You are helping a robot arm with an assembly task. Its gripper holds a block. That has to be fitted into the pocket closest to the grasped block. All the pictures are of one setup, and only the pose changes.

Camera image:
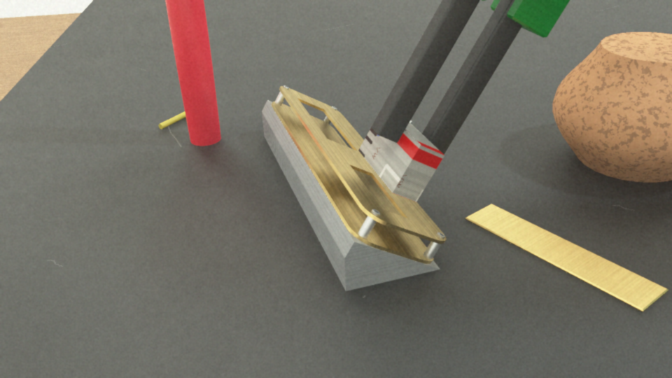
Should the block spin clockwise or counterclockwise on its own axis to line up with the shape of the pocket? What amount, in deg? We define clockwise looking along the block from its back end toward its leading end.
0 degrees
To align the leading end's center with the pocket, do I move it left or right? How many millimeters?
0.0 mm
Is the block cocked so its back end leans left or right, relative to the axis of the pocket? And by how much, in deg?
0 degrees
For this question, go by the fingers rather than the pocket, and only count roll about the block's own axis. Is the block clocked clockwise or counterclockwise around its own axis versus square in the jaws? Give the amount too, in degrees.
0 degrees
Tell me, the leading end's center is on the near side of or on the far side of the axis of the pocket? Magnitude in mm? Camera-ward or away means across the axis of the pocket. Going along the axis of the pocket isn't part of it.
0.0 mm
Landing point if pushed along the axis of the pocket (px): (377, 189)

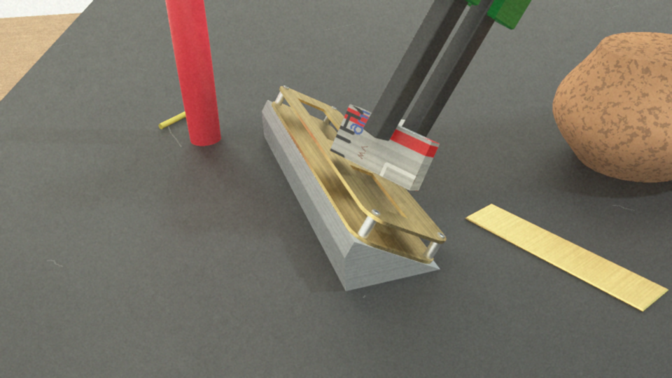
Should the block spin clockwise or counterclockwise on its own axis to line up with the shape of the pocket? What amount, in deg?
Clockwise, 39 degrees
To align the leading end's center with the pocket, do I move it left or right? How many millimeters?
Right, 6.6 mm
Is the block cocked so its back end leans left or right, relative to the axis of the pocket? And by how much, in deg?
Left, 6 degrees
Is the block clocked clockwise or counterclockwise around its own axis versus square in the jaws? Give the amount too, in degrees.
Counterclockwise, 13 degrees
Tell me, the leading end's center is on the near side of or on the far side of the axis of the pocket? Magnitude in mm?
Far side, 7.4 mm
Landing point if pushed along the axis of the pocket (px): (368, 180)

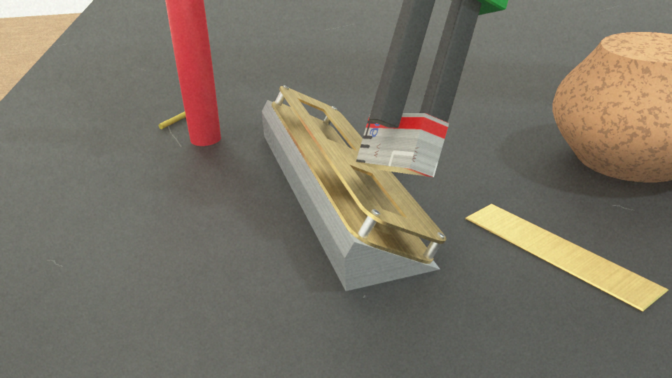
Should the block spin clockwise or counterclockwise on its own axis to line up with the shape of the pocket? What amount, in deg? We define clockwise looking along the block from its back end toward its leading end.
Clockwise, 2 degrees
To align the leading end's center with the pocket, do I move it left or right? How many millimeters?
Left, 1.5 mm
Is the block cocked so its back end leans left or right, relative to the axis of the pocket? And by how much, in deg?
Left, 14 degrees
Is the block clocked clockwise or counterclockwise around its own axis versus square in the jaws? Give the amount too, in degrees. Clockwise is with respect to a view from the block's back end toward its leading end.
0 degrees
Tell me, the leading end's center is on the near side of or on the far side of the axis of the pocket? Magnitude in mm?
Near side, 6.1 mm
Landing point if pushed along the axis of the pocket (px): (377, 194)

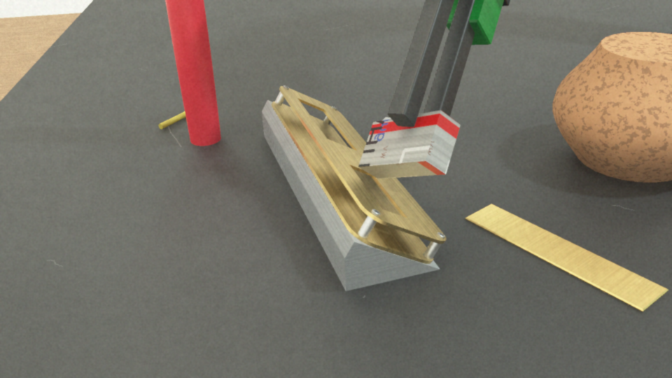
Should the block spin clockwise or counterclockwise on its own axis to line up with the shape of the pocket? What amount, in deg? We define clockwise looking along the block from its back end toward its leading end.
Clockwise, 5 degrees
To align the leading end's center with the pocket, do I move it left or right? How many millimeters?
Left, 5.0 mm
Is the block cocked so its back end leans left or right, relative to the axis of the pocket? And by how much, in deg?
Left, 12 degrees
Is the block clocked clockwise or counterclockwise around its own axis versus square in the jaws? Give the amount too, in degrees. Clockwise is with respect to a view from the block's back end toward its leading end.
Clockwise, 19 degrees
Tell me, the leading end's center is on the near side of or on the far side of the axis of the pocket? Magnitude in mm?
Near side, 7.2 mm
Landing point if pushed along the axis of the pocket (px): (383, 198)

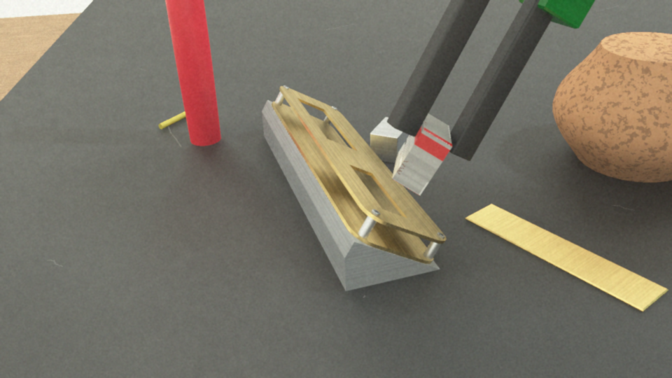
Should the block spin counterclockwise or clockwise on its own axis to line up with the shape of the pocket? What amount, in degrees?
Counterclockwise, 28 degrees
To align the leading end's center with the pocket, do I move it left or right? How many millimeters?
Left, 9.0 mm
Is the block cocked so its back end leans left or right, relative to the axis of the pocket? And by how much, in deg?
Right, 2 degrees
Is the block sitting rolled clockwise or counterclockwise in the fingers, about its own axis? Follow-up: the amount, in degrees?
Clockwise, 28 degrees
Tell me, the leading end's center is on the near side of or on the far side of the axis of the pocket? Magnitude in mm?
Near side, 12.2 mm
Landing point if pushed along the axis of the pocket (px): (389, 204)

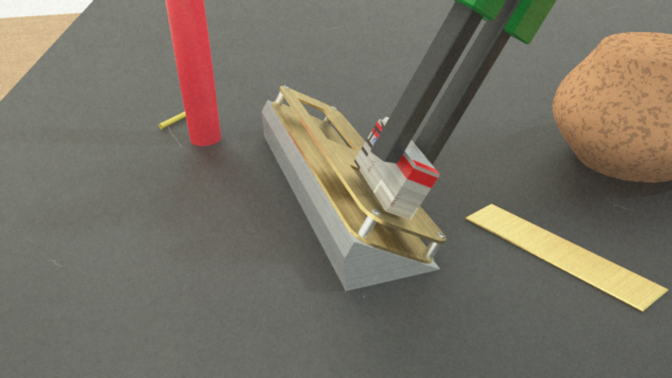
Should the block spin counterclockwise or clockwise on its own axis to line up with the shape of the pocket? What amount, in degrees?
Clockwise, 1 degree
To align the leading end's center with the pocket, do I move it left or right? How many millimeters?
Left, 1.3 mm
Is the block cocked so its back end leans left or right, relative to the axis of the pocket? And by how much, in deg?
Right, 2 degrees
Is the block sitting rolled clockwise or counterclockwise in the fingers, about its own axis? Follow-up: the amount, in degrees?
Clockwise, 29 degrees
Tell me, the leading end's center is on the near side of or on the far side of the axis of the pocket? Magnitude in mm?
Near side, 7.2 mm
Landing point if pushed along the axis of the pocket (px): (377, 194)

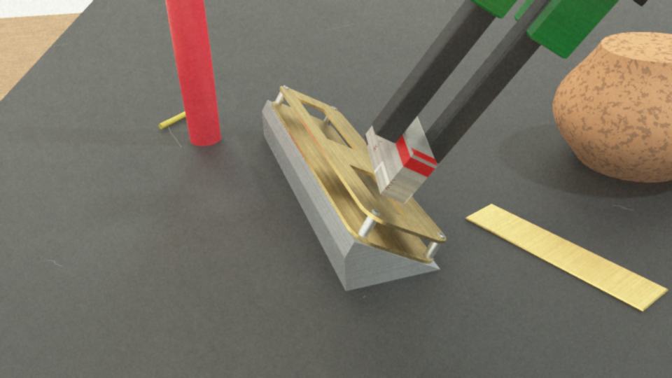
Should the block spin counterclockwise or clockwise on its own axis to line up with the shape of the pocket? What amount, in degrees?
Counterclockwise, 4 degrees
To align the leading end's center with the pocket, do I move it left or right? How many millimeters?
Right, 2.7 mm
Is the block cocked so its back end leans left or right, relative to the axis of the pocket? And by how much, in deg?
Right, 8 degrees
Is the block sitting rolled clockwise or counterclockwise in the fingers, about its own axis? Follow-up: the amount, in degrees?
Clockwise, 1 degree
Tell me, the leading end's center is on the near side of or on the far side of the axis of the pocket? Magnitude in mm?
Far side, 2.4 mm
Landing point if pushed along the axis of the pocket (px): (373, 186)

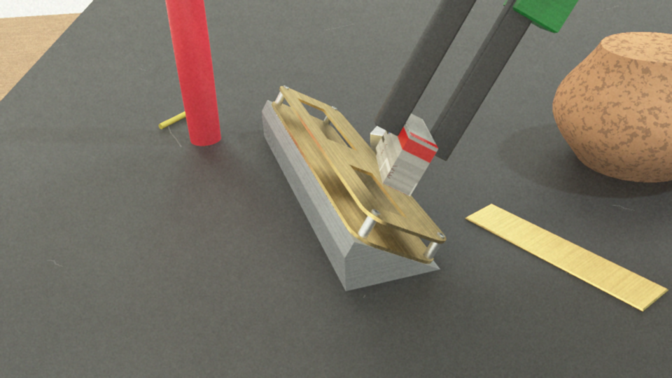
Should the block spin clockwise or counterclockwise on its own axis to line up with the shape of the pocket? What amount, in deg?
Counterclockwise, 18 degrees
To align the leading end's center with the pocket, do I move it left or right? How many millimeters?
Left, 1.5 mm
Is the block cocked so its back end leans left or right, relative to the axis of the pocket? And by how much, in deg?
0 degrees
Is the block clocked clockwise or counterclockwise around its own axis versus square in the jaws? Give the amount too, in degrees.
0 degrees
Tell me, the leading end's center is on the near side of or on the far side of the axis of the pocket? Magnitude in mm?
Near side, 2.3 mm
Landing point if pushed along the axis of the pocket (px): (378, 192)
